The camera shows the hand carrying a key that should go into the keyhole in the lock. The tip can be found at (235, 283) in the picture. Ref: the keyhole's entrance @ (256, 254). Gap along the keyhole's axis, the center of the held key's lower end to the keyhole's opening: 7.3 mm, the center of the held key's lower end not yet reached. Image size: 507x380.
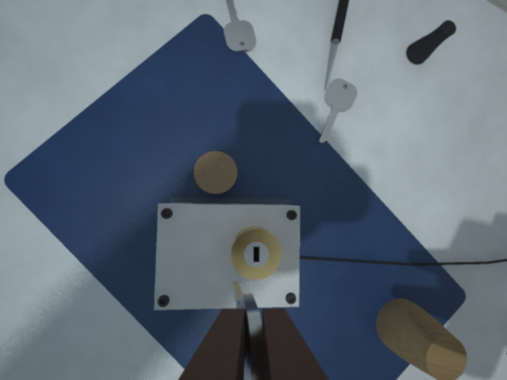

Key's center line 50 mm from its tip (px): (253, 354)
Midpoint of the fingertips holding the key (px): (253, 332)
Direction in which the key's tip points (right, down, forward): [-0.18, 0.01, 0.98]
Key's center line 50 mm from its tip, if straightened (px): (236, 348)
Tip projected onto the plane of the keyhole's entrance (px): (235, 278)
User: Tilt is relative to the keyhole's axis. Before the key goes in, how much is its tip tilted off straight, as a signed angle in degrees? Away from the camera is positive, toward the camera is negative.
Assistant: -3.1°
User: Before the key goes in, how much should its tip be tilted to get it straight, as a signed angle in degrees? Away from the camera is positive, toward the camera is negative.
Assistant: +3.1°
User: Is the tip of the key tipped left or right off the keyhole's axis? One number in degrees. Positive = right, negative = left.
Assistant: -5.0
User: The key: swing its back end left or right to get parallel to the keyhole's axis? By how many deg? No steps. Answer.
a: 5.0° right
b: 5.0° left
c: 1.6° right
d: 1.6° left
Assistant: b
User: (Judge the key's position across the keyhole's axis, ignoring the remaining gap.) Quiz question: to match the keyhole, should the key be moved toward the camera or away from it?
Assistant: Toward it
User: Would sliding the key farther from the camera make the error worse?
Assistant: Yes
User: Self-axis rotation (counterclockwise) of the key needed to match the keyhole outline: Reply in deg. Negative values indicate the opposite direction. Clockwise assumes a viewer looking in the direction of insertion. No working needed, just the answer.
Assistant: -1.4
